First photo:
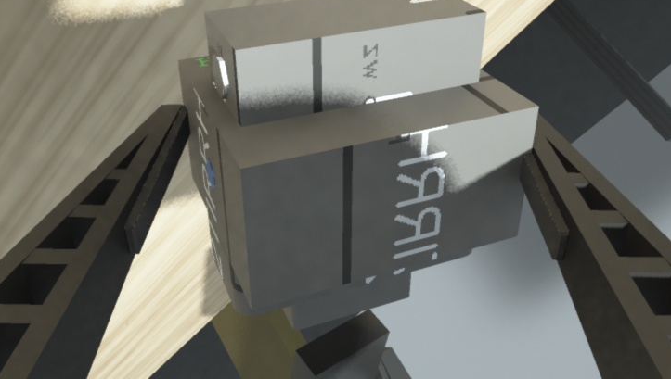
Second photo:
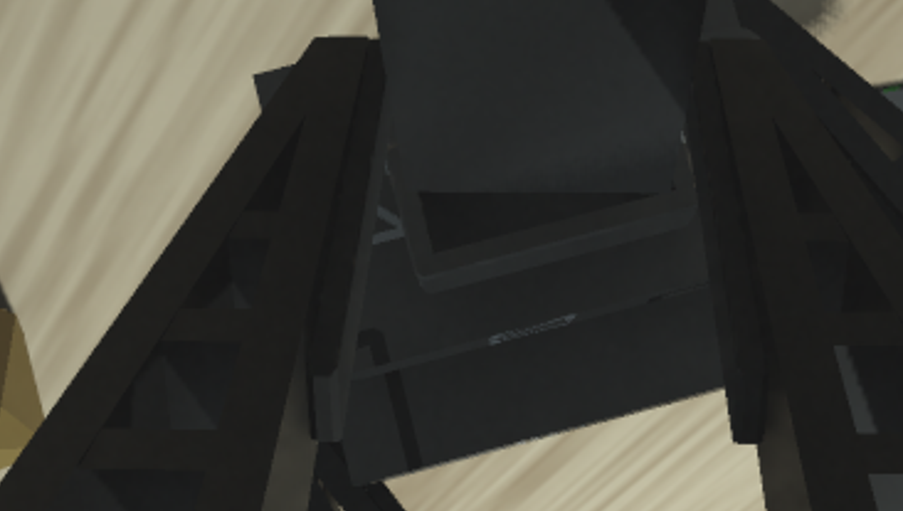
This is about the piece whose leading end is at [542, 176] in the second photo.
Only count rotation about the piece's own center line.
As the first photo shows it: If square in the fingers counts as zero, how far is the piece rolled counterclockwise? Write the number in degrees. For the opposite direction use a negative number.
23.8
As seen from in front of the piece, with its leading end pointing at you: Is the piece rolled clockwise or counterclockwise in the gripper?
Clockwise
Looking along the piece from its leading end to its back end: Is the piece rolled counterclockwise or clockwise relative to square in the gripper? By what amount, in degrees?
23.8° clockwise
